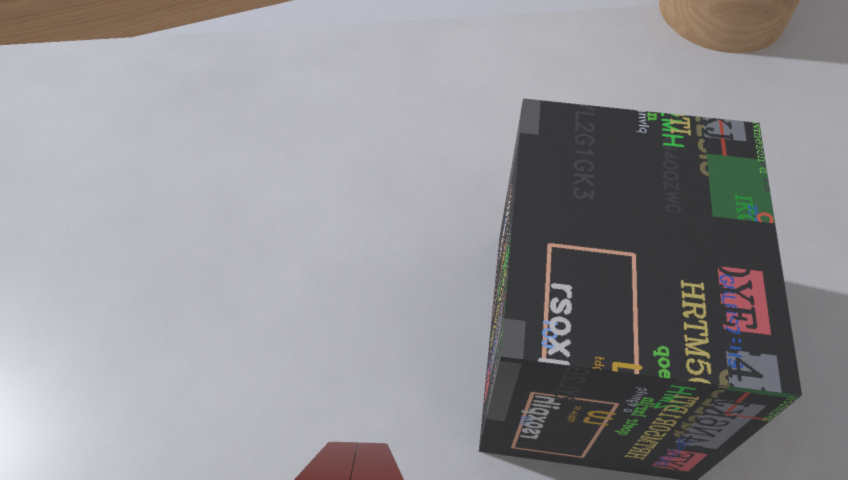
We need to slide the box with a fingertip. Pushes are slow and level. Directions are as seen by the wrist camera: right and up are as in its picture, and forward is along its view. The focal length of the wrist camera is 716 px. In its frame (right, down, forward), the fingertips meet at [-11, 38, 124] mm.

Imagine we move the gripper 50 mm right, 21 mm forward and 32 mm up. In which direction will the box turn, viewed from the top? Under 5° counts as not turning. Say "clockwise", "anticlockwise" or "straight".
anticlockwise
